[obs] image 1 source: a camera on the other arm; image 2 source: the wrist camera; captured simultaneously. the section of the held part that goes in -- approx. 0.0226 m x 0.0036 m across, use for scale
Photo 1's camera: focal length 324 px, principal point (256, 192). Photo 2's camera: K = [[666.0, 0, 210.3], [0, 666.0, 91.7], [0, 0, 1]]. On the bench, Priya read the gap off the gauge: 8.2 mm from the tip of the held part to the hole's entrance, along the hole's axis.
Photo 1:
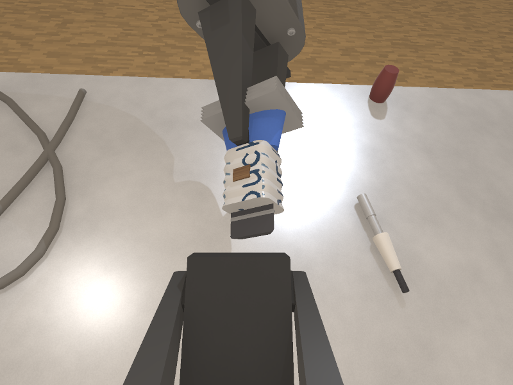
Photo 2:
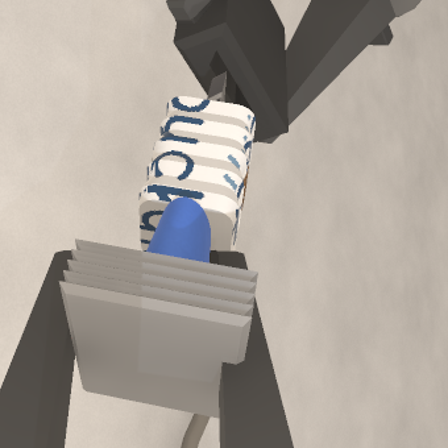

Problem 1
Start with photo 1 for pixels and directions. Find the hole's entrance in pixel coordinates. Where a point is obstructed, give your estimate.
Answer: (248, 254)
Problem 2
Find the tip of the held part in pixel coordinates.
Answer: (253, 235)
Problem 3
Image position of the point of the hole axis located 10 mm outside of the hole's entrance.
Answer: (248, 231)
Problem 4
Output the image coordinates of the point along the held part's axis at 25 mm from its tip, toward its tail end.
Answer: (253, 185)
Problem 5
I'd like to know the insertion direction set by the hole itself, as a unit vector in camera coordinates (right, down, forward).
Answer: [0.00, 0.95, -0.30]
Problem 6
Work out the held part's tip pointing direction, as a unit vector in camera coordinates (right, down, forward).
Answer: [0.01, 0.91, -0.42]
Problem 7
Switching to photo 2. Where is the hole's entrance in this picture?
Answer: (228, 84)
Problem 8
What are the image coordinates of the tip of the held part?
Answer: (217, 100)
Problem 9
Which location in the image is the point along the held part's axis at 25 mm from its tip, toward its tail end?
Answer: (200, 173)
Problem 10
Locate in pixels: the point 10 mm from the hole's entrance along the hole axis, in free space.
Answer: (227, 108)
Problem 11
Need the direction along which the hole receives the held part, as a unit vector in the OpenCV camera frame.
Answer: [0.06, -0.64, 0.76]
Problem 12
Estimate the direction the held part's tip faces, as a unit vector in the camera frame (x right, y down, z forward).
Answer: [0.17, -0.68, 0.71]
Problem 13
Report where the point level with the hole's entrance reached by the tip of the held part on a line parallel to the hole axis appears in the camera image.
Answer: (219, 80)
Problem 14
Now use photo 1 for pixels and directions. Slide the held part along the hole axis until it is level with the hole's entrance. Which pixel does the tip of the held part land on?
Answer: (253, 254)
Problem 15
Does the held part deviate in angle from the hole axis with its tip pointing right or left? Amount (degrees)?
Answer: 0°
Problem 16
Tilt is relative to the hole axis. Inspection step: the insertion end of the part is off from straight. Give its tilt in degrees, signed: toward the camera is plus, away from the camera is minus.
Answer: 8°
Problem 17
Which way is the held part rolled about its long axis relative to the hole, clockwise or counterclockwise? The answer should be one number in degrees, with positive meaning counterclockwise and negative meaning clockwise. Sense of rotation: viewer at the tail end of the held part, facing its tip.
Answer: -30
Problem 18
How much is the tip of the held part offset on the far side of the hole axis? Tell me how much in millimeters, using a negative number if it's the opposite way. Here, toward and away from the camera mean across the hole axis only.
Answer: 1.7
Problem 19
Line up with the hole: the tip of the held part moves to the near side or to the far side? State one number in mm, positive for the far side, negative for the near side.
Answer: -1.7
